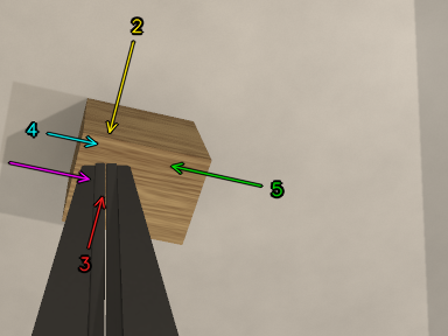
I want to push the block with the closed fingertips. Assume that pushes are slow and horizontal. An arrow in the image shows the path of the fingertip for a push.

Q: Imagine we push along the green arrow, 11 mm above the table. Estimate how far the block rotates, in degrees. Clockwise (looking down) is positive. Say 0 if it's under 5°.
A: 0
